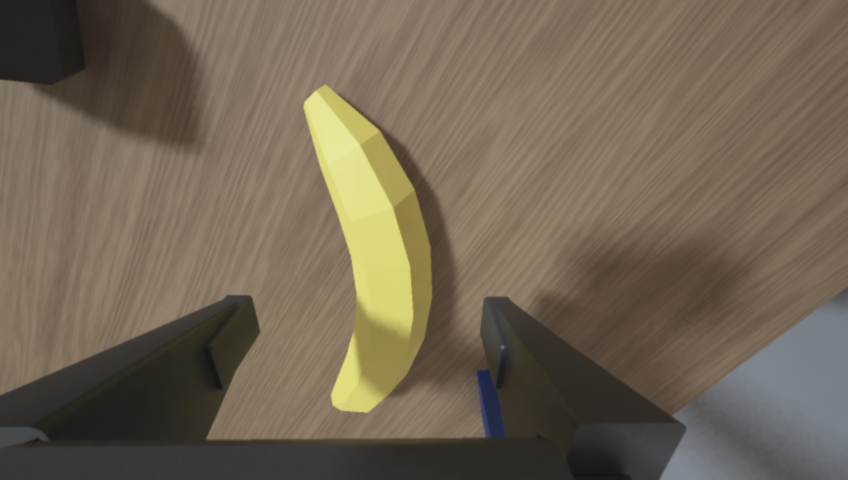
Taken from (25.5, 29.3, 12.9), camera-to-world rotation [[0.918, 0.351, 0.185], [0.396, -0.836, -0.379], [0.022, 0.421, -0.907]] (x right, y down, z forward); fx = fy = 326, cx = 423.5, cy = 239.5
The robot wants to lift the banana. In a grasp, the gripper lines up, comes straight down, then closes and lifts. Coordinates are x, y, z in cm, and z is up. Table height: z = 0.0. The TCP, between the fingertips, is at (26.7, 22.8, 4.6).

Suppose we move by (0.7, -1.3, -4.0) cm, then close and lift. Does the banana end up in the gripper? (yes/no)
yes
